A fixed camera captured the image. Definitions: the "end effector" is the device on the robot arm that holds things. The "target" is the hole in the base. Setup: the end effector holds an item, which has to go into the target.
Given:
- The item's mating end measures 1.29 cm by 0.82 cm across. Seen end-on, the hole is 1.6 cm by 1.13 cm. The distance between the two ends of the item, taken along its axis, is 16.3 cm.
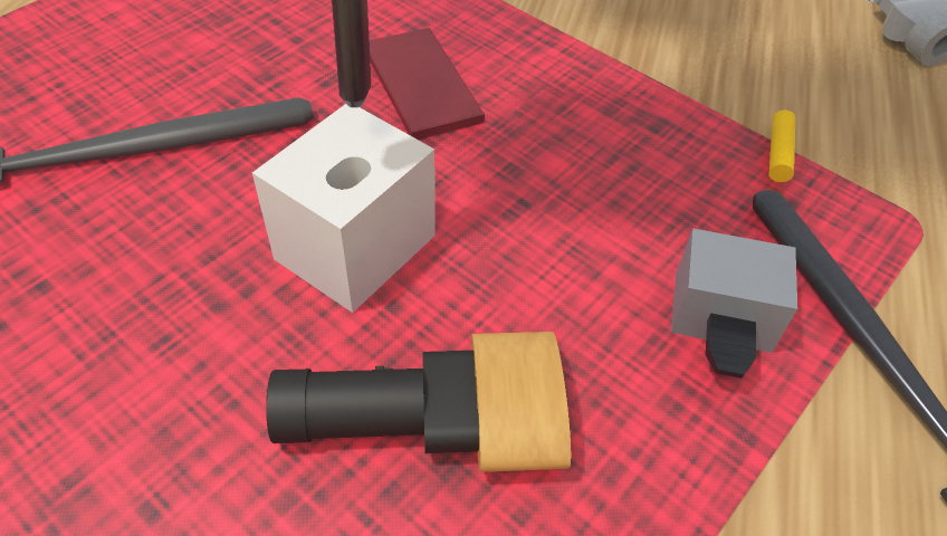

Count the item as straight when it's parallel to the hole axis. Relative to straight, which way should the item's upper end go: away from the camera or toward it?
Its upper end should go toward the camera.

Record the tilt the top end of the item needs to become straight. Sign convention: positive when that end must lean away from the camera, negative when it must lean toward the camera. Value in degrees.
-4°

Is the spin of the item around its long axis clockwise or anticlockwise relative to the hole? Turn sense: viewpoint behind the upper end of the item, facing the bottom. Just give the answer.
Anticlockwise

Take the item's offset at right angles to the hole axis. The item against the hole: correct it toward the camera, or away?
toward the camera

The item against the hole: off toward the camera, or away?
away

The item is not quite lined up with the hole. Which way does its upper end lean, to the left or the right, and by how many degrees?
To the right, 2°

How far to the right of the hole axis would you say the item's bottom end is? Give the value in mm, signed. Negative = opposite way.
4.8

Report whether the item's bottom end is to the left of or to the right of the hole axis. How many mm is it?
Right, 4.8 mm
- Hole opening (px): (348, 172)
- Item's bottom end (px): (356, 100)

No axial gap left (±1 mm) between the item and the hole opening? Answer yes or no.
No
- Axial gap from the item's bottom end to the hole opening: 26.7 mm
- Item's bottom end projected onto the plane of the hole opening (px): (362, 165)
